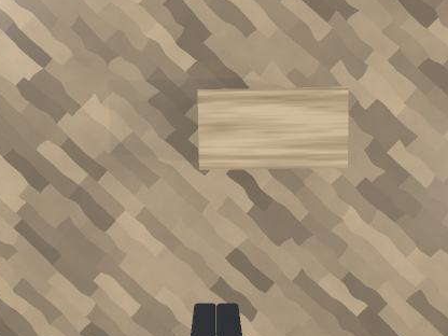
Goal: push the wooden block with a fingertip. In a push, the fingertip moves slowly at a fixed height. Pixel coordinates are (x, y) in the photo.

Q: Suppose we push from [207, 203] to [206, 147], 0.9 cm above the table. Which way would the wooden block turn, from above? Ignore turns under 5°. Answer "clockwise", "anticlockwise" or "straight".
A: clockwise
